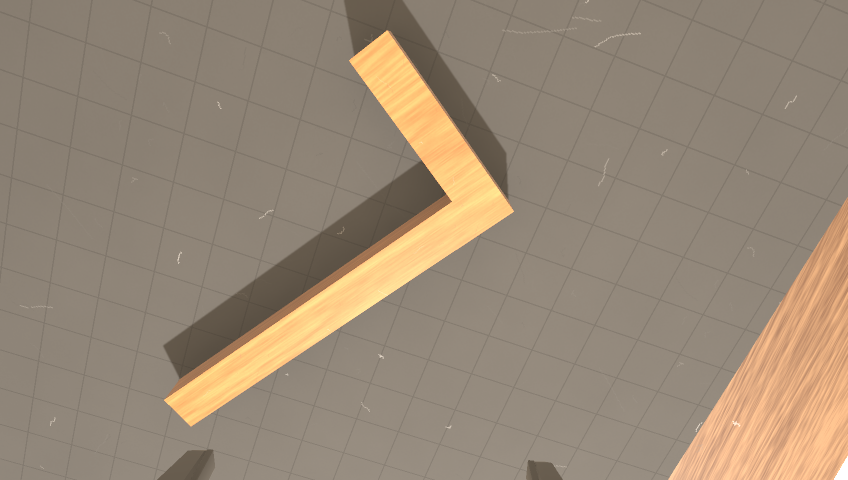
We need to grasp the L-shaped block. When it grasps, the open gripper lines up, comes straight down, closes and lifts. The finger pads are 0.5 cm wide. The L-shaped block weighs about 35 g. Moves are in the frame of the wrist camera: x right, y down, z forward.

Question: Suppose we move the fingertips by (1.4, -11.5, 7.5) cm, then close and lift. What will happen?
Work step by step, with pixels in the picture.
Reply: Open fingertips: (337, 37) and (526, 43)
Their height above the table: 1.1 cm
Way in: clear.
The fingers overlap it by 0.5 cm from their tips.
They only catch its edge, so the first finger pushes it aside.
Answer: A finger catches its edge, and pushes it aside.

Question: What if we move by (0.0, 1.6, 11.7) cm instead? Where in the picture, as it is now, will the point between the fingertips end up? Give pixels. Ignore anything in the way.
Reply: (397, 390)

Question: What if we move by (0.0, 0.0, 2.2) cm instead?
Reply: (378, 428)

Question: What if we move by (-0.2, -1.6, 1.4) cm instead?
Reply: (369, 370)

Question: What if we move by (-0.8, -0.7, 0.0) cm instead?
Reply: (331, 428)

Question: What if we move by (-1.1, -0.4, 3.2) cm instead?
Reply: (339, 399)
